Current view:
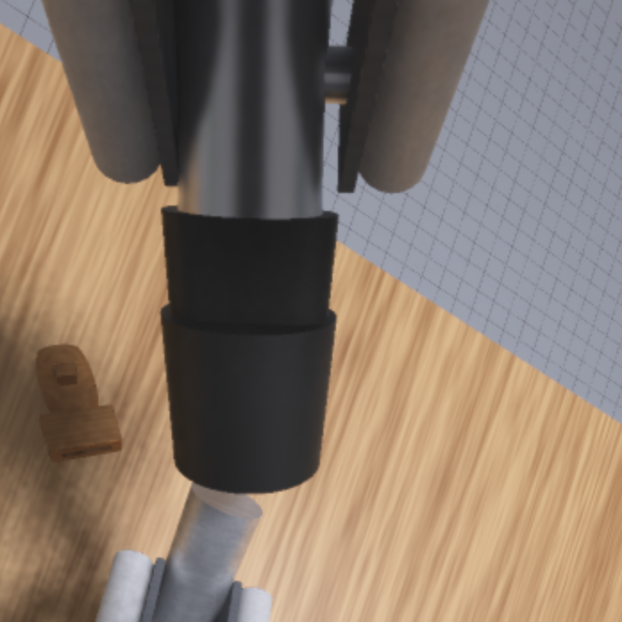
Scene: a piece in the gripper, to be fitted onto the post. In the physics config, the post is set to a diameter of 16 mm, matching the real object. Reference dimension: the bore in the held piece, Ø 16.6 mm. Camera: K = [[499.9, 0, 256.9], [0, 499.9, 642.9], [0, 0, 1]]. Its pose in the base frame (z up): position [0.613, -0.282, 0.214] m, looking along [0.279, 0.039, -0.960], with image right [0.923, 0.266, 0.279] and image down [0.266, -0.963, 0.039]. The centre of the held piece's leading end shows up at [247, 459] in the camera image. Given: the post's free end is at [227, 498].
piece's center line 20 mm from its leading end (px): [248, 323]
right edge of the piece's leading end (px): [319, 466]
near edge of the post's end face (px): [222, 511]
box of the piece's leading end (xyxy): [174, 430, 319, 495]
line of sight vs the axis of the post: 70°
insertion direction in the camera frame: [-0.38, 0.75, 0.55]
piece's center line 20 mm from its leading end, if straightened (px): [296, 332]
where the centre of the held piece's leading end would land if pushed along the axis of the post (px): [221, 526]

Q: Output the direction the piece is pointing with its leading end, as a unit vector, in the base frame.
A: [0.36, -0.66, -0.66]

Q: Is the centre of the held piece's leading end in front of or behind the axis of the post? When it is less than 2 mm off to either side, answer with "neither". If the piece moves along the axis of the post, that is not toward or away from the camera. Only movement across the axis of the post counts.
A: in front

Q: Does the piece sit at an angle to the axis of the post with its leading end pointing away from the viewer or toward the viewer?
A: away

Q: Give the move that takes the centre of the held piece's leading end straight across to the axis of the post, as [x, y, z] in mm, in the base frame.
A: [1.6, 9.0, -12.0]

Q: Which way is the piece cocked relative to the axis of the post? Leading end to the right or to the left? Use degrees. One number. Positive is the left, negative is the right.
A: -20

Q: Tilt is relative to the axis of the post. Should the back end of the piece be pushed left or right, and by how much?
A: Right, 20°

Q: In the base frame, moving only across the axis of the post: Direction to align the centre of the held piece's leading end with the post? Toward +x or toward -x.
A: +x
